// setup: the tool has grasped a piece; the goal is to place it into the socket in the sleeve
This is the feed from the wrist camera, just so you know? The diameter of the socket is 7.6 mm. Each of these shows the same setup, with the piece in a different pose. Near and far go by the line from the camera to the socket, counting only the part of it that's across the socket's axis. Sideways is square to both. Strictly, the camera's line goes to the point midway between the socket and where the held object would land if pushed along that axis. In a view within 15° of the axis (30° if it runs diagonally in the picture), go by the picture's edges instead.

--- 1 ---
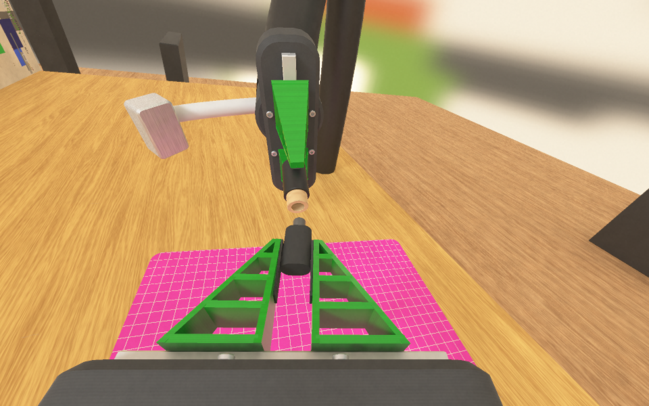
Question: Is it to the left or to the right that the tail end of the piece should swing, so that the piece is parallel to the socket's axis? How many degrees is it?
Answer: 8° right
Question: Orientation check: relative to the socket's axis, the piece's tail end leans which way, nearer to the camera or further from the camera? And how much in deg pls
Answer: 9° nearer
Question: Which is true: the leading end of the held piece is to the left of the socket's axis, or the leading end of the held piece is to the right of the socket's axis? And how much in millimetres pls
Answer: 0.0 mm
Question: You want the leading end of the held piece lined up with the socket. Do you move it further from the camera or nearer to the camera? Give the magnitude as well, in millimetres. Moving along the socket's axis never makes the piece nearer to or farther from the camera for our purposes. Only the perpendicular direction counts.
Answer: 0.1 mm nearer

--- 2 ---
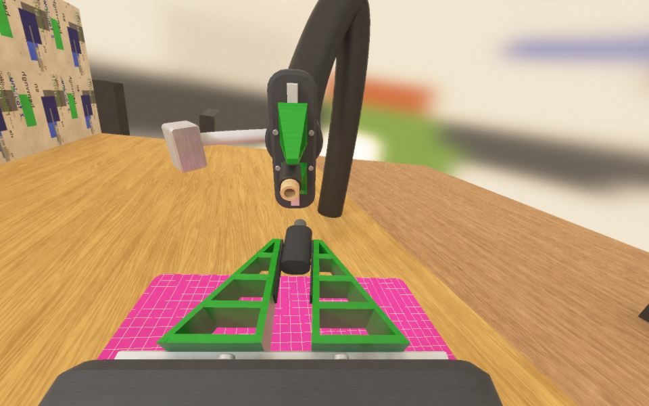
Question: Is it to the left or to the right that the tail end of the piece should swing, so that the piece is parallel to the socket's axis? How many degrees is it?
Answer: 5° right
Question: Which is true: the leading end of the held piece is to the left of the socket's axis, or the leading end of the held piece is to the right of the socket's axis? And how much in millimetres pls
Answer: 6.5 mm right

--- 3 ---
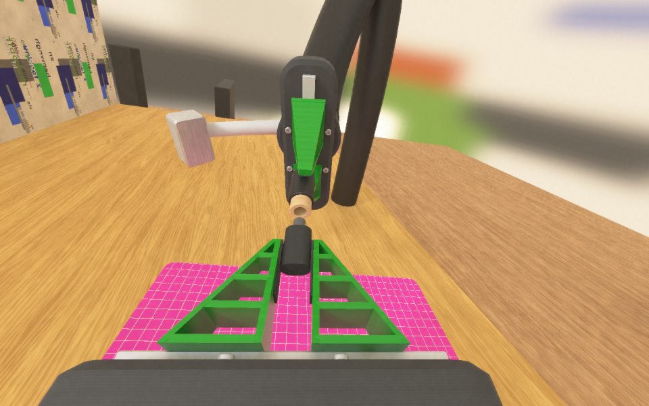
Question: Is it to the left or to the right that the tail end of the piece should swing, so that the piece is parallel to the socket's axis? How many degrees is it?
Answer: 0°
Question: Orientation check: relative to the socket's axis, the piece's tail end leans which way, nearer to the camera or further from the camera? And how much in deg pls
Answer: 0°
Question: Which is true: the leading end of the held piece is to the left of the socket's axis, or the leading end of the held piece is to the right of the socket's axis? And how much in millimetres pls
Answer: 0.0 mm
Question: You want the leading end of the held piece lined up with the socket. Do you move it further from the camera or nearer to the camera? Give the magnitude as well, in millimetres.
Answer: 0.0 mm

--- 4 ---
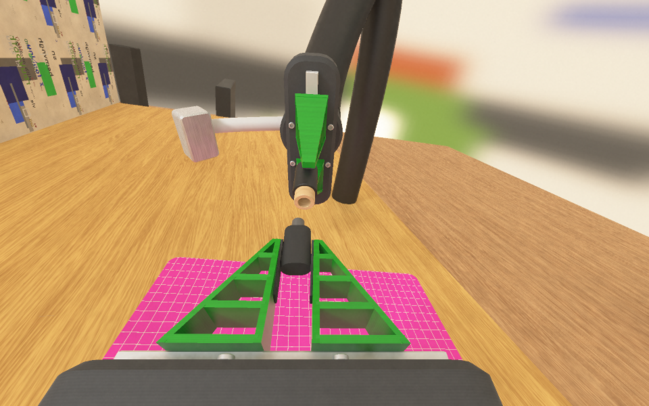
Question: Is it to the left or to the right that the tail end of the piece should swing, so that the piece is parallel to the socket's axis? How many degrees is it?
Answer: 2° left
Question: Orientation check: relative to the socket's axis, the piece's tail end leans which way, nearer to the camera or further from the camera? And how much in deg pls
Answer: 1° nearer
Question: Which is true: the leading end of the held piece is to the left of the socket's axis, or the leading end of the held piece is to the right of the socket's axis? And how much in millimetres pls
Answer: 2.6 mm left
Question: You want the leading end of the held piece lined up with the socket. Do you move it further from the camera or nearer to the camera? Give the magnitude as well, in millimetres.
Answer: 1.2 mm nearer

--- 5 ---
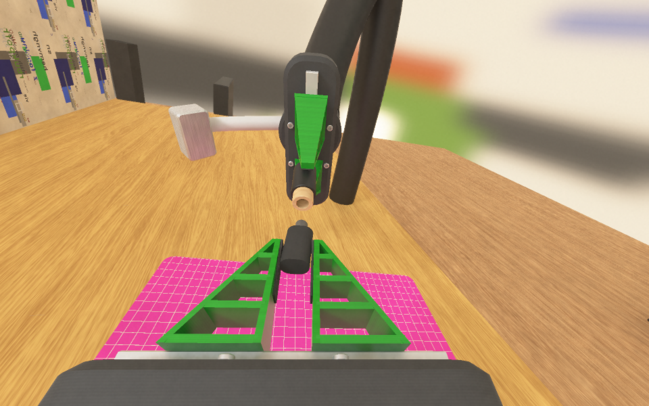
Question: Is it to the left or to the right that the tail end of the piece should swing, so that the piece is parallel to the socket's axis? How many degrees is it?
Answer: 4° right
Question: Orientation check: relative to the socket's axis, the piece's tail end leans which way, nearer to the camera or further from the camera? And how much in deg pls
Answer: 8° nearer
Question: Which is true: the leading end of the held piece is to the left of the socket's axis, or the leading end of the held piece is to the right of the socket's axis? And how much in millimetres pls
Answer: 0.4 mm right
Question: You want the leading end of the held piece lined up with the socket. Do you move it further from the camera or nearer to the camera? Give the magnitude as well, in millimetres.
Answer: 3.3 mm nearer

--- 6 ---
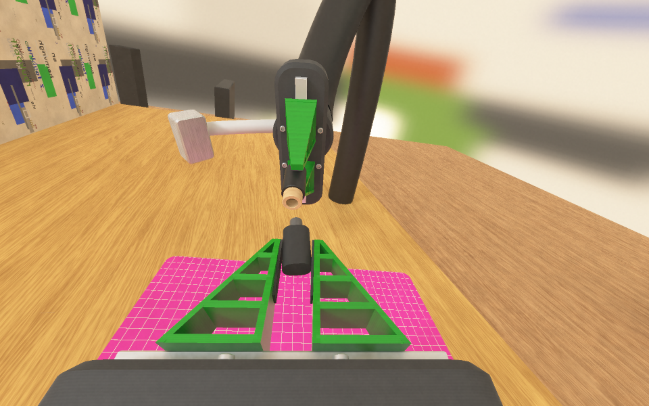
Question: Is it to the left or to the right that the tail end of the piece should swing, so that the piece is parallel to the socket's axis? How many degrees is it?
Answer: 5° left
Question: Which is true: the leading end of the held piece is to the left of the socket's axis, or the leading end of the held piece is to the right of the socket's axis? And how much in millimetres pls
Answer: 3.5 mm right
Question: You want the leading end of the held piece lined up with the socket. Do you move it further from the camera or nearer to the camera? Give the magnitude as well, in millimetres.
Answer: 5.6 mm further

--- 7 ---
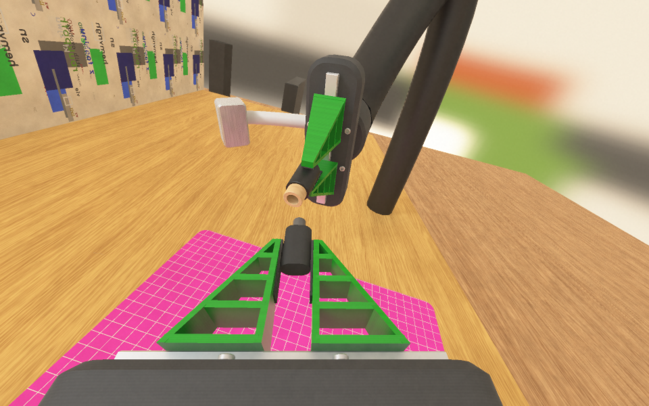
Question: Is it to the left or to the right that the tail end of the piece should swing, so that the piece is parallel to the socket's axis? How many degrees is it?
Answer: 15° left
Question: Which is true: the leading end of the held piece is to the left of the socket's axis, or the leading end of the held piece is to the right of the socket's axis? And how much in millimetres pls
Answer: 9.4 mm right

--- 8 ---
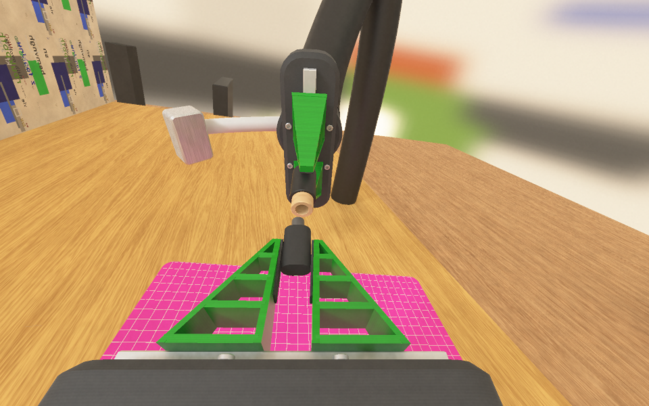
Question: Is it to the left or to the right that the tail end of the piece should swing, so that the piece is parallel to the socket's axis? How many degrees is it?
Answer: 2° left
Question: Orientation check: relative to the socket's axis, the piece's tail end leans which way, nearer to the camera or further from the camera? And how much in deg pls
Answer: 1° further
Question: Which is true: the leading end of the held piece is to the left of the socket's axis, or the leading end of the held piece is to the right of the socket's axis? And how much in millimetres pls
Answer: 1.7 mm left
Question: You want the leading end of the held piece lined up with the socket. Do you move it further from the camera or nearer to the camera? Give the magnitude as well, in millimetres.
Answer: 3.8 mm nearer
